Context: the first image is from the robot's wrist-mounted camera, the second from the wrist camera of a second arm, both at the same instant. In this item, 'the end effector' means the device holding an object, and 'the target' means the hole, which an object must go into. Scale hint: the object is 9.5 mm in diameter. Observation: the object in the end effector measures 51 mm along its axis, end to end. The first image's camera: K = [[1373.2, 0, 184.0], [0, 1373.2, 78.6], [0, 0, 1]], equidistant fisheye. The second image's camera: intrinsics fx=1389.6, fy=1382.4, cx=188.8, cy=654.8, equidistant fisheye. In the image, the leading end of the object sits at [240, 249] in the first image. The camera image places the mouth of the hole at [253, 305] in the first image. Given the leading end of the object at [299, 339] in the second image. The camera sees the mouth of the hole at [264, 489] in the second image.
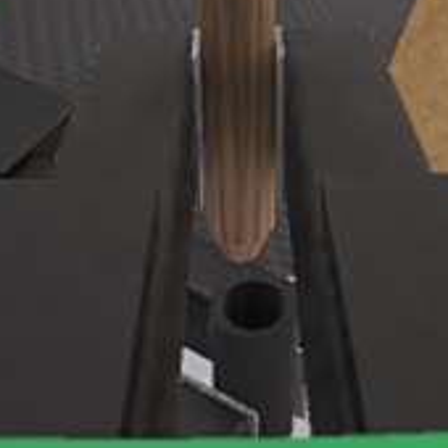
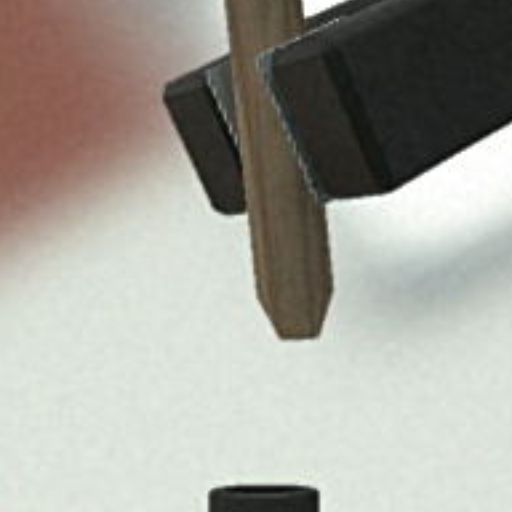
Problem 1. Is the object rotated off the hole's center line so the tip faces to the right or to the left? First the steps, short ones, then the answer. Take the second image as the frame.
Tip at [299, 339]
30 mm back along its center line: [274, 97]
If it were straight, that would be at [296, 98]
The difference has a component of 21.5 px to the left
At about 8.27 px/mm, that's 21.5 / 8.27 = 2.6 mm
Its tail end leans asin(2.6 / 30) = 5° that way, so its tip points to the right
Answer: Right
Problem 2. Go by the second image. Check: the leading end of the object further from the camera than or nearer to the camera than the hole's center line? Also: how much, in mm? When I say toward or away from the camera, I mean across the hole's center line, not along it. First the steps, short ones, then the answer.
The second image: tip at [299, 339], hole at [264, 489]
The first image: tip at [240, 249], hole at [253, 305]
Let g be the gap along the axis, d the offset away from the second image's camera, and s the offset to the right in the second image
s ≈ 4.5 mm
In the second image it looks 18.4 mm out along the axis: 0.99 g + 0.11 d = 18.4
In the first image it looks -1.8 mm across the axis (right is positive): 0.81 d - 0.58 s = -1.8
Solving: g = 18.5 mm, d = 1.0 mm
Answer: 1.0 mm further
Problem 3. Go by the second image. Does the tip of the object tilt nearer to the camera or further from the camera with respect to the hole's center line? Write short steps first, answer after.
Tip at [299, 339]
30 mm back along its center line: [274, 97]
If it were straight, that would be at [296, 98]
The difference has a component of 2.6 px nearer to the camera
At about 1.4 px/mm, that's 2.6 / 1.4 = 1.9 mm
Its tail end leans asin(1.9 / 30) = 4° that way, so its tip points further from the camera
Answer: Further
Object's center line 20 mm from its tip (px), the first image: [239, 141]
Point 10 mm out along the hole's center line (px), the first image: [253, 264]
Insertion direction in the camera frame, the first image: [0.04, 0.73, 0.68]
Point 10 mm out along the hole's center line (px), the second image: [263, 408]
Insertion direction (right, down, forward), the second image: [0.02, 0.97, 0.23]
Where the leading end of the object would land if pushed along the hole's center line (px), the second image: [301, 487]
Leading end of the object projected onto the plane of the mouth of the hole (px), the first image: [242, 327]
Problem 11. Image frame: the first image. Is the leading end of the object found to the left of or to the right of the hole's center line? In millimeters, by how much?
1.8 mm left
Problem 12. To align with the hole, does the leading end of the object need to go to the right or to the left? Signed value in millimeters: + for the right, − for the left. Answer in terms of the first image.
1.8
